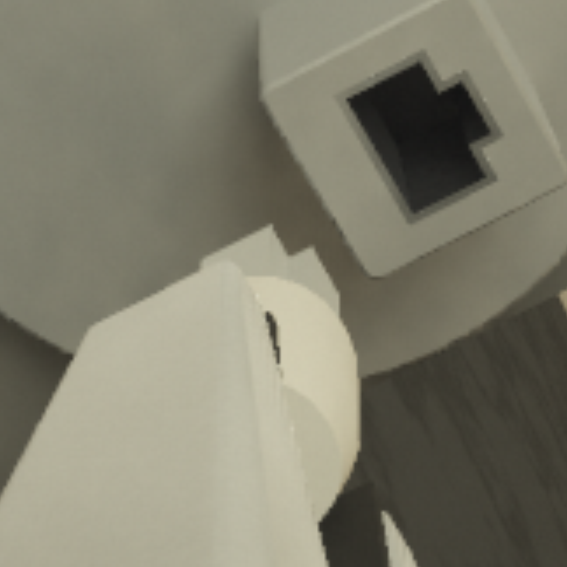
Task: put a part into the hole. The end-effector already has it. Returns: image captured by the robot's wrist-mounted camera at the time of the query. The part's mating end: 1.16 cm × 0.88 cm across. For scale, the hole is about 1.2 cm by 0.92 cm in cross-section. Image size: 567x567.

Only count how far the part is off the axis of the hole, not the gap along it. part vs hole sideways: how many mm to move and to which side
14.4 mm, right
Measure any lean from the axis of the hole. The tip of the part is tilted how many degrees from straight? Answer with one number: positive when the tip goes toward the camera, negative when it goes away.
-7°
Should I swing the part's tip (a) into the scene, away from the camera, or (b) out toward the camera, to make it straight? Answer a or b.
b
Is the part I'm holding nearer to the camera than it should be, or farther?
It's farther than it should be.
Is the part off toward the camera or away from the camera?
away from the camera
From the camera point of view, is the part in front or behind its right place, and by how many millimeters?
Behind, 12.3 mm
